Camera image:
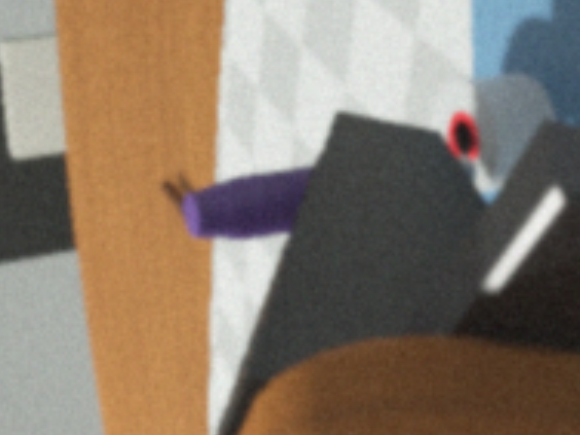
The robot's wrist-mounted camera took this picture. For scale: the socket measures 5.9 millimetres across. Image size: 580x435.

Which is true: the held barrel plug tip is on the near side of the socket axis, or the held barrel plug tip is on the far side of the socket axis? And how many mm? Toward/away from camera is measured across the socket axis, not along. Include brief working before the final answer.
Tip at x=470, y=171, socket at x=463, y=137
Gap along the axis ≈ 2.4 mm
Pushed straight in, it lands at x=482, y=169
Its miss has a component of 12.9 px to the near side
Scale that way ≈ 3.58 px/mm
Offset = 12.9 / 3.58 = 3.6 mm
So: Near side, 3.6 mm
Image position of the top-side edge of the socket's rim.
x=459, y=119
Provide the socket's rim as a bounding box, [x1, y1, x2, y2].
[452, 119, 474, 155]
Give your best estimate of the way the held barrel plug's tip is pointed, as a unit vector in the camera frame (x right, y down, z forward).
[0.85, -0.11, 0.51]
